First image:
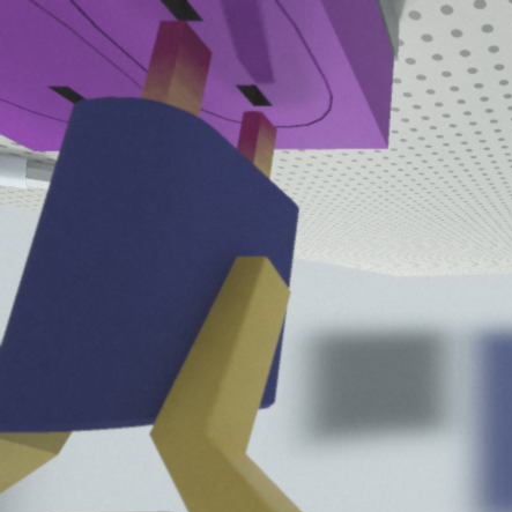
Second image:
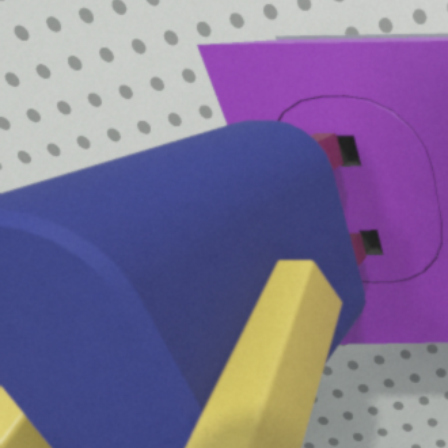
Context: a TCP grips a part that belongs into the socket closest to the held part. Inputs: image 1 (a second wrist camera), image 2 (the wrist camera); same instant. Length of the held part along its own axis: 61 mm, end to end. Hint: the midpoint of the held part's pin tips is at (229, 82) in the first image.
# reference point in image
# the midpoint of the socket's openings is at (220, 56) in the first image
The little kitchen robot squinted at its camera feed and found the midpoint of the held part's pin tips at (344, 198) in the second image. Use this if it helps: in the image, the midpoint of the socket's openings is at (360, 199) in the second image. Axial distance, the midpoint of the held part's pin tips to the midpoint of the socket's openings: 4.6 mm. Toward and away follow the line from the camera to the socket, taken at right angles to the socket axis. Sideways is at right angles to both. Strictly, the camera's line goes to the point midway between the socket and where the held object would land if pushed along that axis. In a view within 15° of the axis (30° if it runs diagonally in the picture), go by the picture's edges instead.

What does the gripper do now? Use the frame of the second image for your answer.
Move the part 2.2 mm down in the image. Then slide it straight in.

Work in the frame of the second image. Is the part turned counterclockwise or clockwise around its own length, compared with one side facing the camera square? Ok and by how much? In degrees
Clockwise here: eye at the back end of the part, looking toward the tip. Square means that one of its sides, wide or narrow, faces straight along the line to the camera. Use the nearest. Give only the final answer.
Clockwise, 34.4 deg
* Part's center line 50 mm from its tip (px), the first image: (180, 341)
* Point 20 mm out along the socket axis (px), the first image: (202, 147)
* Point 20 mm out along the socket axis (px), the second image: (319, 234)
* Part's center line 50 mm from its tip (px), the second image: (174, 331)
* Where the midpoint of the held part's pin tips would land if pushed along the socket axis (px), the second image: (352, 192)
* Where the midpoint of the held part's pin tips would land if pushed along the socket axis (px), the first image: (233, 63)
